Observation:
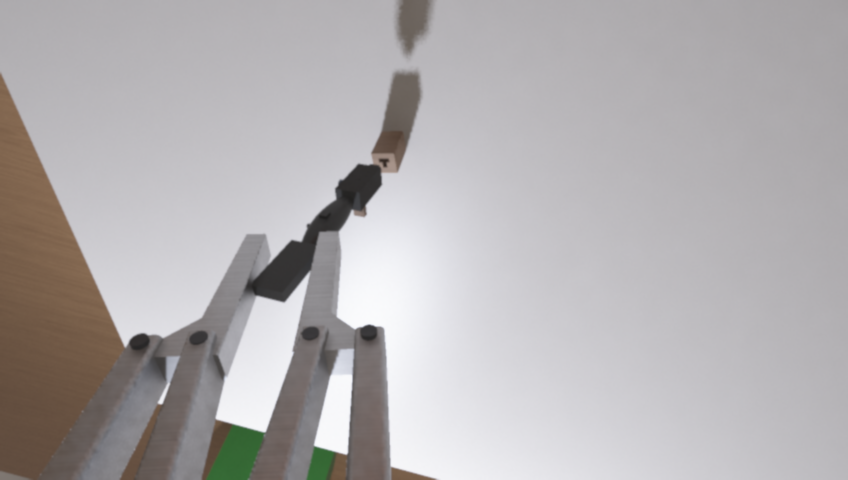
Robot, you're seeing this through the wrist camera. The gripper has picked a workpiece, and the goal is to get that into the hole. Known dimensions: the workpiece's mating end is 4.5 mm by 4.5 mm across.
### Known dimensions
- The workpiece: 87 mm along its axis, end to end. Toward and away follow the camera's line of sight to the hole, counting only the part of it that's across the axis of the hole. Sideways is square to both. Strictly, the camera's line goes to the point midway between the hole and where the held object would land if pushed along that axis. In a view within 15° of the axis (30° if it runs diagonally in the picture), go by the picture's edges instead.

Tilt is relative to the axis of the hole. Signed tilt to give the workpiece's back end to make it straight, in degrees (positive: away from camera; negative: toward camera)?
+3°
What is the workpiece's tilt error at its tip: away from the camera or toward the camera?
The tip is off by 3° away from the camera.
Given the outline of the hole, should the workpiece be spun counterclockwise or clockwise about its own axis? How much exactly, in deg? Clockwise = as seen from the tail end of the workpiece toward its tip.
Can't tell exactly from this view: somewhere between 7 degrees clockwise and 24 degrees counterclockwise. A closer look or another angle would help.
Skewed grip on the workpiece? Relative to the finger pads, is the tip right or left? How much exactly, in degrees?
right, 21 degrees
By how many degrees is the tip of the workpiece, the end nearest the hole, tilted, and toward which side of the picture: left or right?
10° to the right
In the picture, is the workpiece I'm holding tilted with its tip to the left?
No
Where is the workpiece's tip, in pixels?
(375,168)
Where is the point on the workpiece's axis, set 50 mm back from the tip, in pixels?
(323,229)
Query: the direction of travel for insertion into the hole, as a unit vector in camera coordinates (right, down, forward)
[0.18, -0.68, 0.72]
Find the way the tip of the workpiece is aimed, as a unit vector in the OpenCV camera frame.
[0.31, -0.57, 0.76]
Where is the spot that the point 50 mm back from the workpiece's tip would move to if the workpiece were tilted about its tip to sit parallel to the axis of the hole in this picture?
(342,243)
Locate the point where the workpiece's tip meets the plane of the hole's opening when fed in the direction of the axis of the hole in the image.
(379,160)
